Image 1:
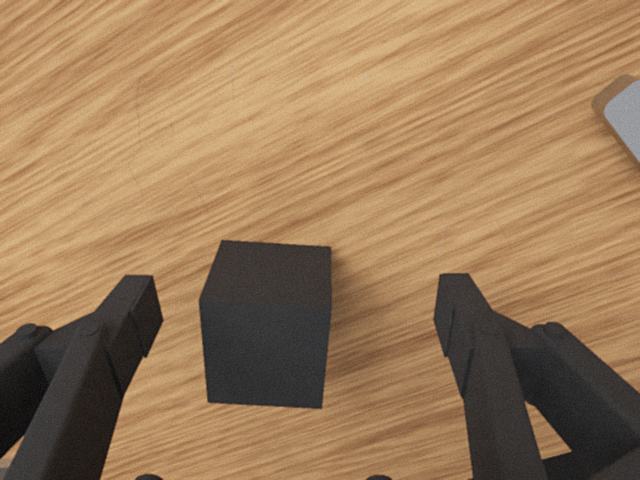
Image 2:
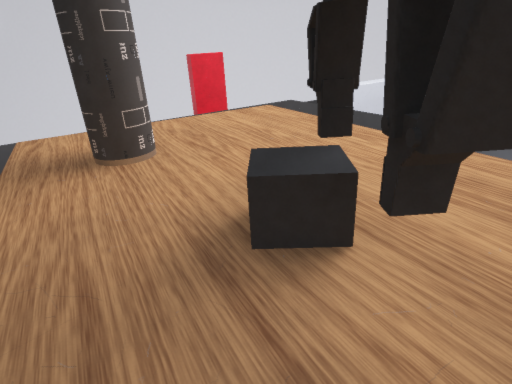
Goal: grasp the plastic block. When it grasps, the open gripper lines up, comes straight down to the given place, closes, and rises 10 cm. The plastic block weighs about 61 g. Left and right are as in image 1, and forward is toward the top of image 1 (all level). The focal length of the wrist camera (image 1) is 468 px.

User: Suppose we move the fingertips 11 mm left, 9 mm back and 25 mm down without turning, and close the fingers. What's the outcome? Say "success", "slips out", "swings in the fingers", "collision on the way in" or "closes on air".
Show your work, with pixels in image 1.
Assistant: Open fingertips: (153, 275) and (386, 274)
Their height above the table: 12 mm
Way in: clear.
The fingers overlap it by 24 mm from their tips.
Width at the pads: 41 mm
Once gripped, the pads press on it head-on.
Weight: about 61 g
Center of mass: (270, 322), 19 mm horizontally from the middle of where it's gripped
The pads can hold that.
Answer: success

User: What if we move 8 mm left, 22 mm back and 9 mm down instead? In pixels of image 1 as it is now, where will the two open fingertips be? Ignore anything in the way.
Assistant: (155, 333) and (400, 332)

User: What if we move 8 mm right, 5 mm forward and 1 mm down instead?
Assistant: (184, 283) and (464, 281)
